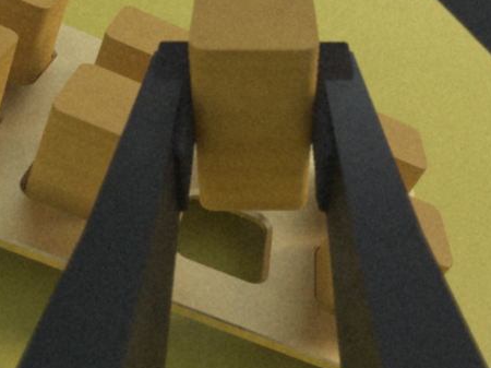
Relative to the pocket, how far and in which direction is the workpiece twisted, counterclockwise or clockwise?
It's twisted 7° counterclockwise.
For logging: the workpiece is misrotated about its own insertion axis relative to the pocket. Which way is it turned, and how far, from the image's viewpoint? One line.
counterclockwise 7 degrees
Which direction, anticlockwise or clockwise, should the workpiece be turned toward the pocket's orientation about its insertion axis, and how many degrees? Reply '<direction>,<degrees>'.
clockwise,7
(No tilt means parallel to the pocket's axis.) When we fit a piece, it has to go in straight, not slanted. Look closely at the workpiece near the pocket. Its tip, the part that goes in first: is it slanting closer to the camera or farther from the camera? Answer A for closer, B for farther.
B
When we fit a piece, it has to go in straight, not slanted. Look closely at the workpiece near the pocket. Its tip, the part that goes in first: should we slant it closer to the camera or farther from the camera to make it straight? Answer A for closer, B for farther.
A
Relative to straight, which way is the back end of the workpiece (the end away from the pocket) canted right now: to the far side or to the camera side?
Camera side
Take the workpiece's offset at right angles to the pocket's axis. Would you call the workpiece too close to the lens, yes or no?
Yes
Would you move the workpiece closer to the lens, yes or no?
No
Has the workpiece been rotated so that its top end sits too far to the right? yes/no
no
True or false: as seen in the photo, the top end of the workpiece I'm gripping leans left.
True
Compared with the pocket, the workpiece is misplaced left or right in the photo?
Left
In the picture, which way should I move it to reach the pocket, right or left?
right
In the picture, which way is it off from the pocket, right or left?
left
